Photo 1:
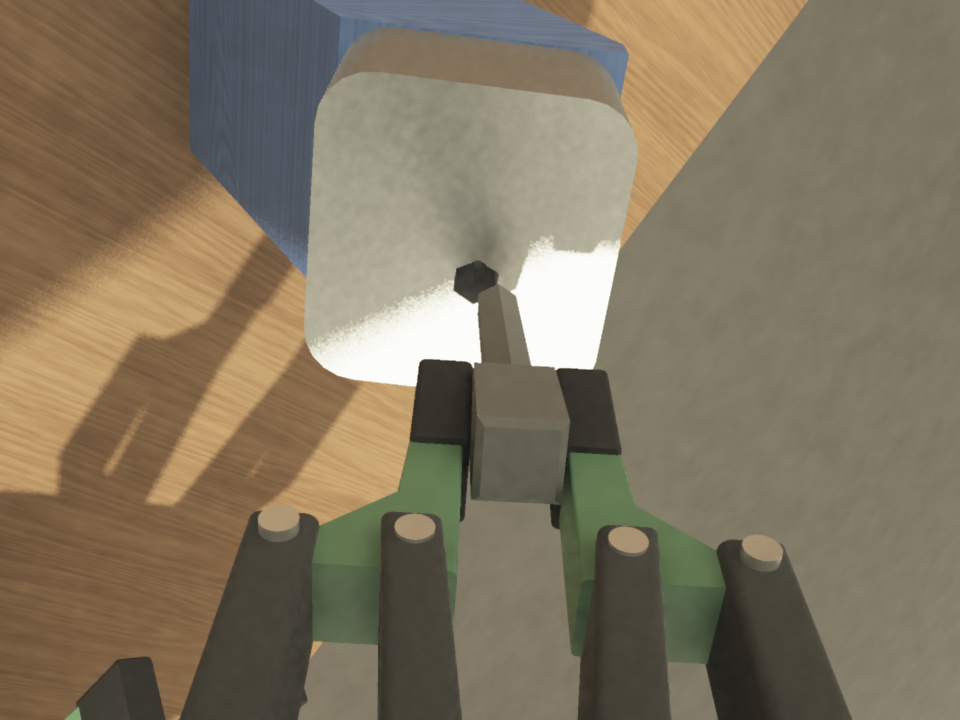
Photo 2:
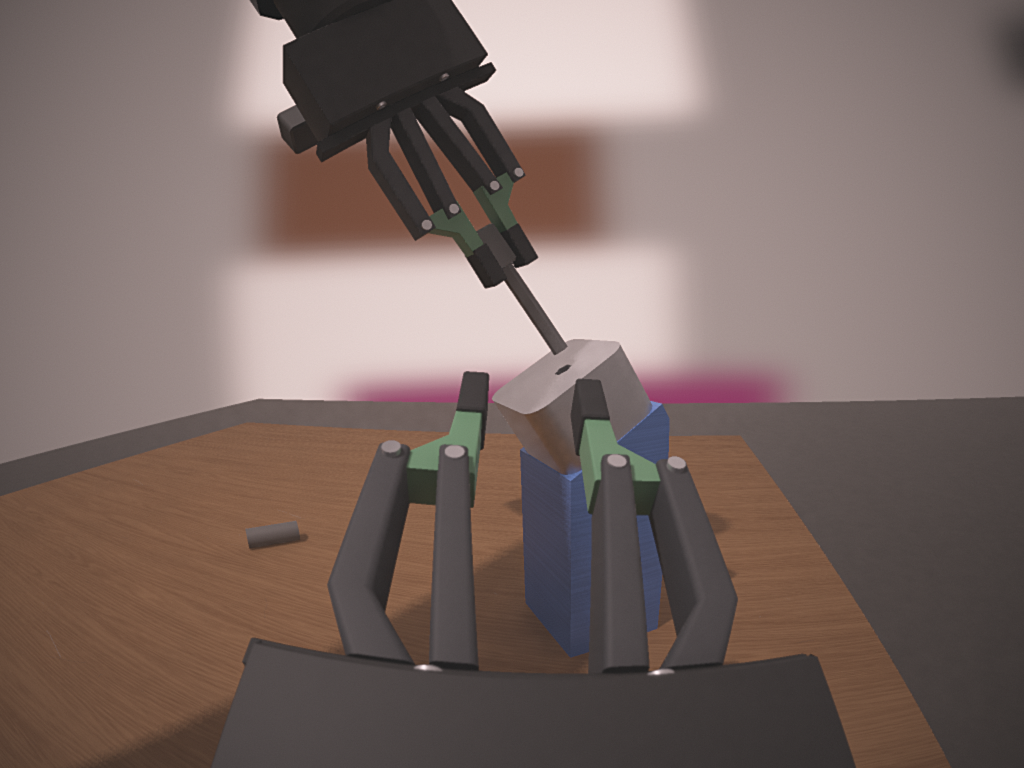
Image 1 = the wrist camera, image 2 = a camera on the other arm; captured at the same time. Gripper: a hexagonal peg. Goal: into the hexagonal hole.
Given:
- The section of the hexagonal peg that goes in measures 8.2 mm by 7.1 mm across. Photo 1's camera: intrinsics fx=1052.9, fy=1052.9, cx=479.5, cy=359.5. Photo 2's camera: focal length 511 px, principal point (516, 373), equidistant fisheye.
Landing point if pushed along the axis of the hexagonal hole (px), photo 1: (496, 285)
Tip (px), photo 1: (496, 304)
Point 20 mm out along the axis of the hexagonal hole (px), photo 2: (543, 336)
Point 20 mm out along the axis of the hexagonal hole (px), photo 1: (474, 330)
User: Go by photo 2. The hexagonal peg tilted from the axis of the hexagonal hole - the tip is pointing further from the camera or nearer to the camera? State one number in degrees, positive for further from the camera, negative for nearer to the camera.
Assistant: -10
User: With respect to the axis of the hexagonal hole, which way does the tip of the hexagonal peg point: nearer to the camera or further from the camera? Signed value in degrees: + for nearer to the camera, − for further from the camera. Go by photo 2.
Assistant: 10
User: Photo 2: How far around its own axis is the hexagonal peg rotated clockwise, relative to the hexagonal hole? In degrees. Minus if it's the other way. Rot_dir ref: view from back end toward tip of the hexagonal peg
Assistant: -3
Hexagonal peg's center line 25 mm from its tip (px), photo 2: (532, 308)
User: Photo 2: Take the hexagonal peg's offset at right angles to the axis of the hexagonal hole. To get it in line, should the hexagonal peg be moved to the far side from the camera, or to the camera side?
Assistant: To the camera side, 1.3 mm.
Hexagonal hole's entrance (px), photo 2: (563, 369)
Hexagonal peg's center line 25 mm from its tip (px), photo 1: (502, 346)
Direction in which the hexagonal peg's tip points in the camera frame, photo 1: [-0.03, -0.33, 0.95]
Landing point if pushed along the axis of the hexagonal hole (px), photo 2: (569, 364)
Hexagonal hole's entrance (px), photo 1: (475, 282)
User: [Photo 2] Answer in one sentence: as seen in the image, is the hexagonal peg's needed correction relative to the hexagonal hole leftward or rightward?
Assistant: Its needed correction is leftward.
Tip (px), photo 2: (561, 350)
